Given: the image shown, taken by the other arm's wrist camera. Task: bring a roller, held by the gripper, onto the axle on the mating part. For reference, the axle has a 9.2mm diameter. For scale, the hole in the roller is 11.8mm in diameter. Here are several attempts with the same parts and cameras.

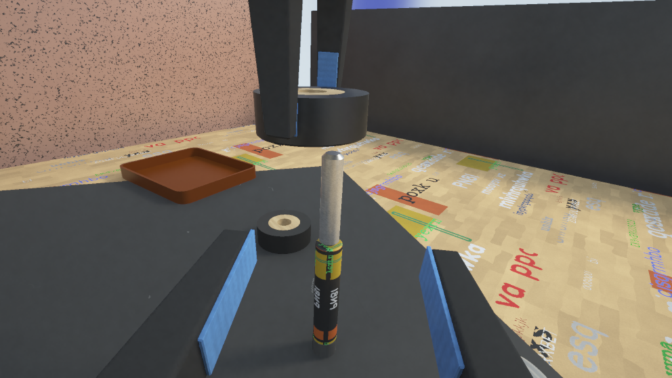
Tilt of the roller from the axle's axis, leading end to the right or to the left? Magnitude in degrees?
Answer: 1° right
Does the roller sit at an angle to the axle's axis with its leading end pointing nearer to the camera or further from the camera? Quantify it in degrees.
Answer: 1° nearer
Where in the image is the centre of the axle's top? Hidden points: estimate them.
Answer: (333, 152)
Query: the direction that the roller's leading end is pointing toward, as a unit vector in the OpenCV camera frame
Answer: [-0.02, 0.92, 0.38]

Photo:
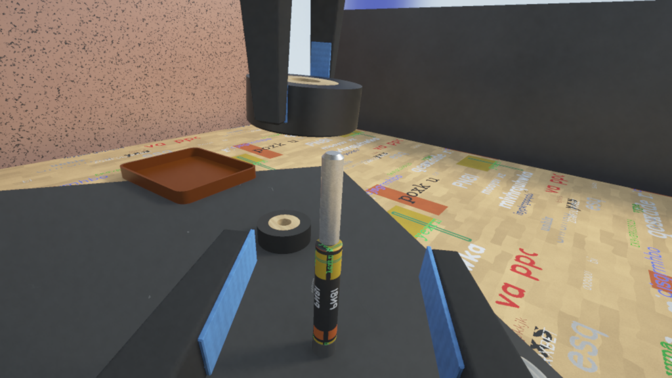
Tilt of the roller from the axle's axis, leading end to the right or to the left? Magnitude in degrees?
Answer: 3° left
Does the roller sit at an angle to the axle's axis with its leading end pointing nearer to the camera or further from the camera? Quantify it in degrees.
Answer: 0°
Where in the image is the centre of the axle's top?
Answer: (333, 152)
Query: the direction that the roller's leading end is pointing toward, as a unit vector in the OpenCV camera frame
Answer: [-0.10, 0.91, 0.40]

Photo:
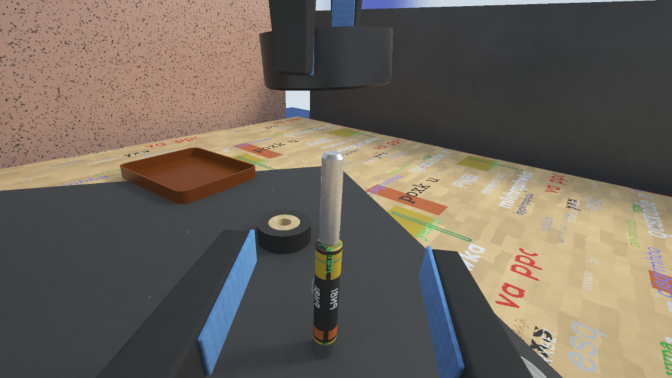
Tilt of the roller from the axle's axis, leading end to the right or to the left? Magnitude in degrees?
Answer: 5° right
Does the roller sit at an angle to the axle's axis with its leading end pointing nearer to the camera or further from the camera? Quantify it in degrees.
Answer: 1° nearer
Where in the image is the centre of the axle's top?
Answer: (333, 152)
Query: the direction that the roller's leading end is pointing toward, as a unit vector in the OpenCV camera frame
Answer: [0.04, 0.92, 0.38]

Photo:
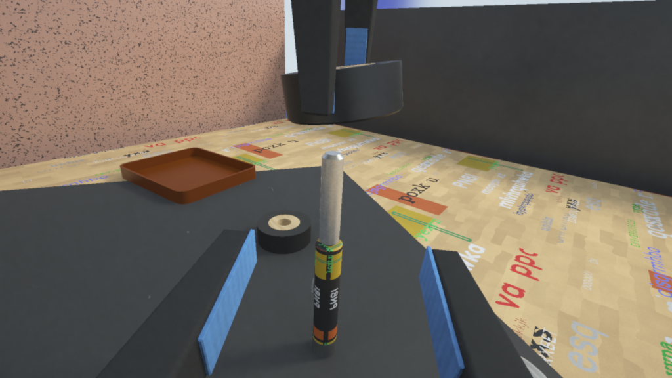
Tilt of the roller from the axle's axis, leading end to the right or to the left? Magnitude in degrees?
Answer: 9° right
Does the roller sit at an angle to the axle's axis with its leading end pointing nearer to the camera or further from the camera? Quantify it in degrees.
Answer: 2° nearer
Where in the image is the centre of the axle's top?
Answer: (333, 152)
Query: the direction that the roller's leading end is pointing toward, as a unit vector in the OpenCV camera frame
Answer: [0.11, 0.92, 0.37]

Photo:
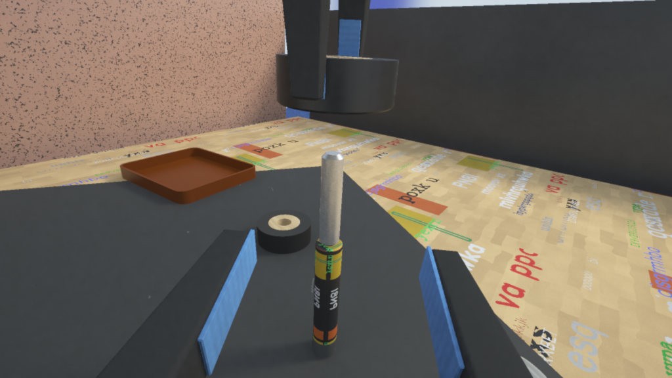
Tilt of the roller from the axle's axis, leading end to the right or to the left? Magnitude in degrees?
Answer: 0°
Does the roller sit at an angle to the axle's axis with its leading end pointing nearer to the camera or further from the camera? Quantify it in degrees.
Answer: 0°
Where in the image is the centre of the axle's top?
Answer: (333, 152)
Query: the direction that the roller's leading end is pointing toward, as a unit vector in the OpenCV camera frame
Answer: [-0.05, 0.92, 0.40]

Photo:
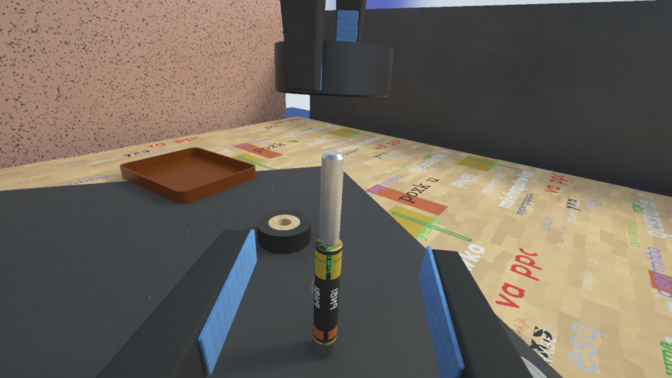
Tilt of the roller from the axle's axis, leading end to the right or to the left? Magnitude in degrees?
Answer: 0°
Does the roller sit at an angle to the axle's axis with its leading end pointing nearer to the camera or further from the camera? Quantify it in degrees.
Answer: 5° nearer
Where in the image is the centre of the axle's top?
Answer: (333, 152)
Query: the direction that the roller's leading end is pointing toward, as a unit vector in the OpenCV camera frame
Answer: [-0.05, 0.95, 0.31]

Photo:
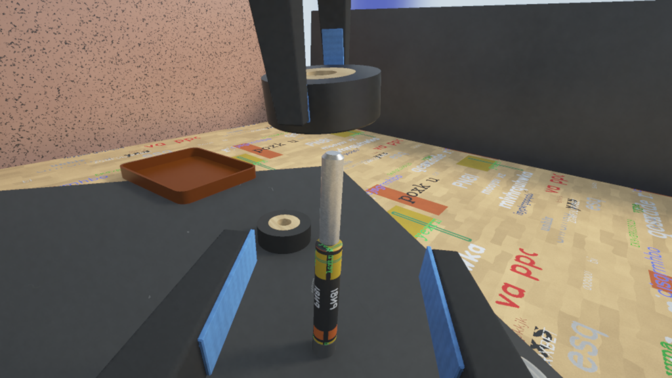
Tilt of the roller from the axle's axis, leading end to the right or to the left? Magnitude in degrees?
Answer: 6° right
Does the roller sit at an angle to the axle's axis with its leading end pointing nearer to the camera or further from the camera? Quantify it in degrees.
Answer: 5° further
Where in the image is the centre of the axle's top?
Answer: (333, 152)
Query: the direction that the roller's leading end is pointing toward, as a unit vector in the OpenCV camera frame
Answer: [0.05, 0.88, 0.47]

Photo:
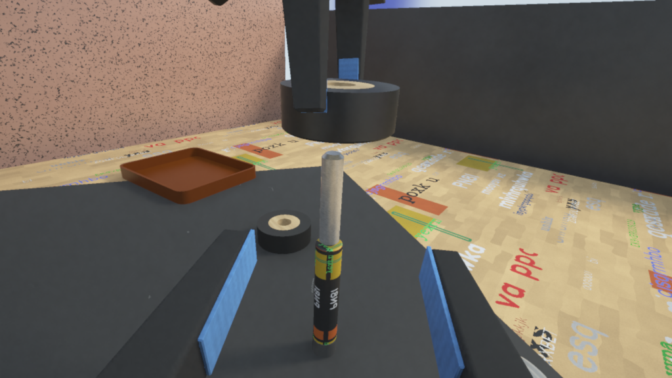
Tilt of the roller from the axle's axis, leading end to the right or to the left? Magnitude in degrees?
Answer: 0°
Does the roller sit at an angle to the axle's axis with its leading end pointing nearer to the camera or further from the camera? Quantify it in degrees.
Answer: 1° further
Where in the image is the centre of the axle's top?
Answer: (333, 152)
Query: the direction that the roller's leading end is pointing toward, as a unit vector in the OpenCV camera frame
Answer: [-0.04, 0.91, 0.41]
